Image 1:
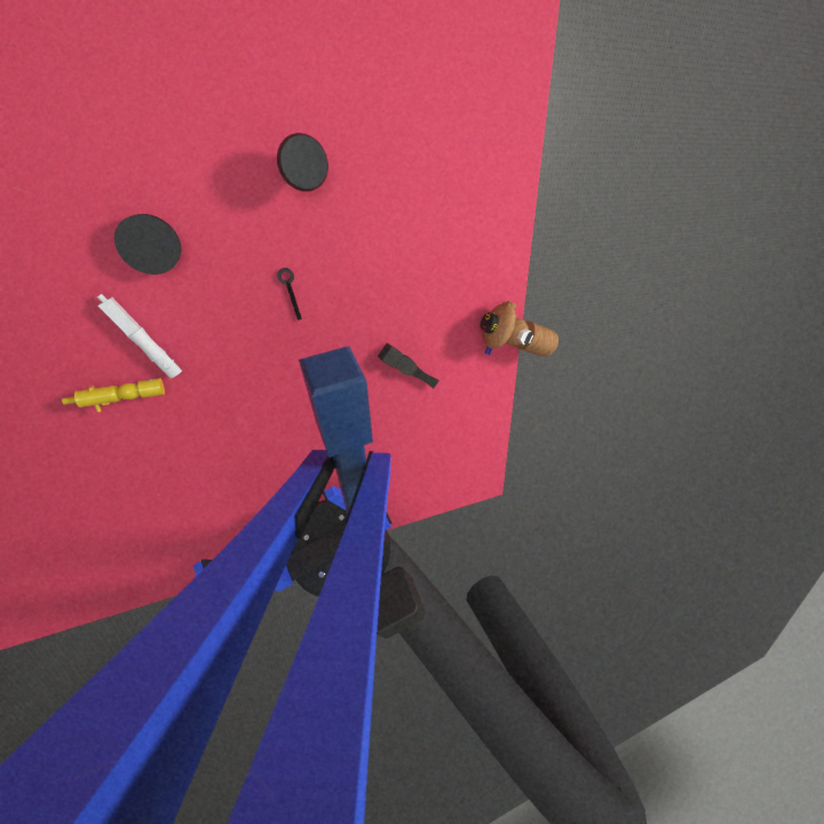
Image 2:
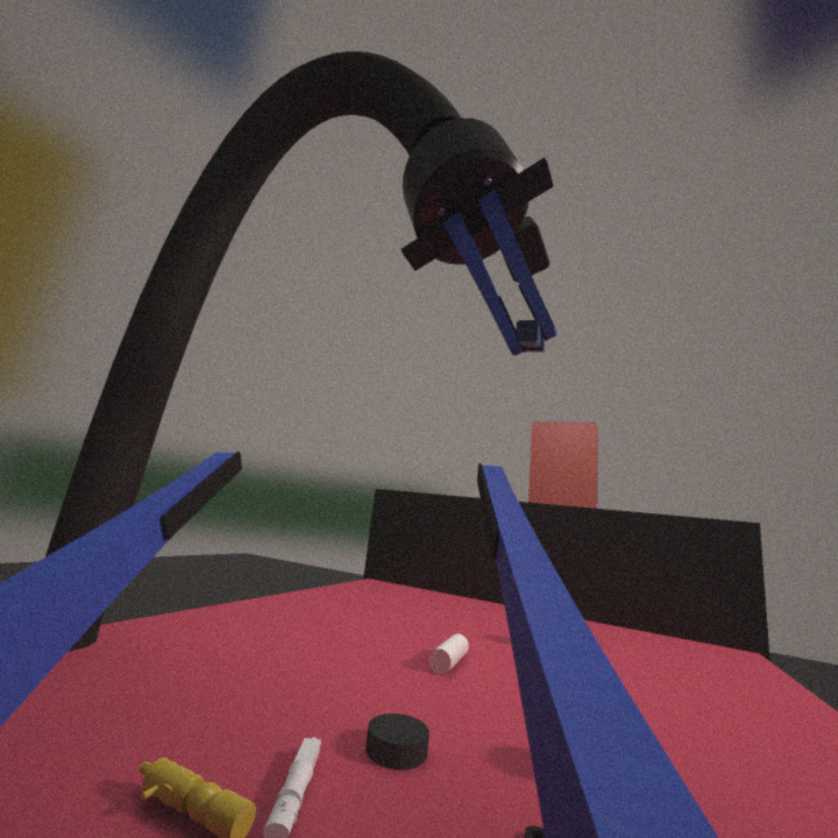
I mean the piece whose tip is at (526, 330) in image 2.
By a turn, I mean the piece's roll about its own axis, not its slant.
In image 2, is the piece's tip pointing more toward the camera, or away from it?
toward

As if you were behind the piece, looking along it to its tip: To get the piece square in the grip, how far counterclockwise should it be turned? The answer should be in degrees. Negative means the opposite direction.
-27
